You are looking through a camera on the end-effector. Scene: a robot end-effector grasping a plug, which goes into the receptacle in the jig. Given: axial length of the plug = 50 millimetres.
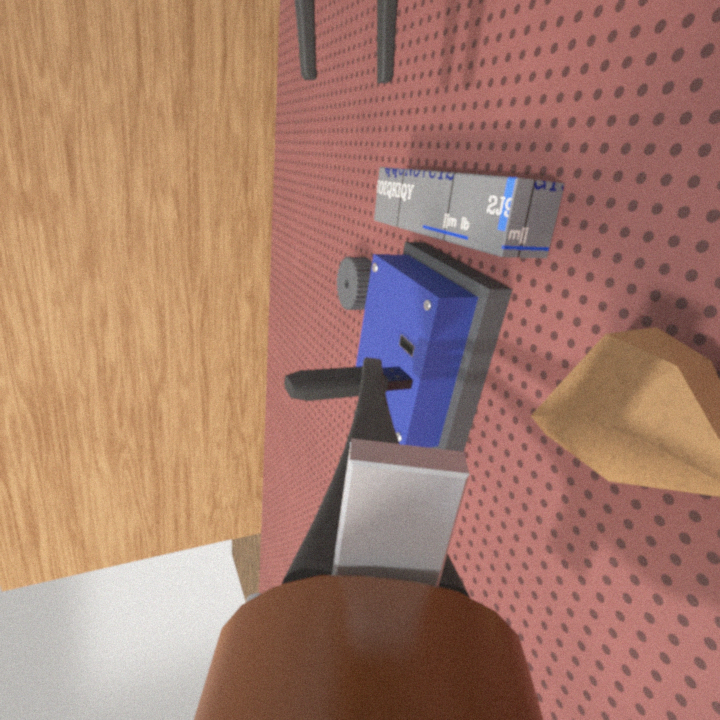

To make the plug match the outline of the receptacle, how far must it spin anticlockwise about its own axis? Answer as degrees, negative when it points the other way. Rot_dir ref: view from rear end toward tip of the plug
-1

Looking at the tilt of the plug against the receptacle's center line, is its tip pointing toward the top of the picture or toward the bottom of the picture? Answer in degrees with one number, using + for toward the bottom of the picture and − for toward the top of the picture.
+1

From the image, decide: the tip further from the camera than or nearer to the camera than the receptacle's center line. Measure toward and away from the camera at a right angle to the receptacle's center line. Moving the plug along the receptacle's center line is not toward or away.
nearer

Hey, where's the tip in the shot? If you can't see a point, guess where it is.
(405, 377)

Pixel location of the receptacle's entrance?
(406, 345)

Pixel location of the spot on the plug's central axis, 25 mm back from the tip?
(350, 381)

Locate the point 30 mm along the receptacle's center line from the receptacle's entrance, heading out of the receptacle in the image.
(348, 349)

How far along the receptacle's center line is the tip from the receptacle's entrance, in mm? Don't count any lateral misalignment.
15.7 mm

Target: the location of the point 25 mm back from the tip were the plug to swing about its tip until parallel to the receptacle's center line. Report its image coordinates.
(350, 382)

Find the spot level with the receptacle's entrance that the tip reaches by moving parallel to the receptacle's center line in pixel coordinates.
(437, 374)
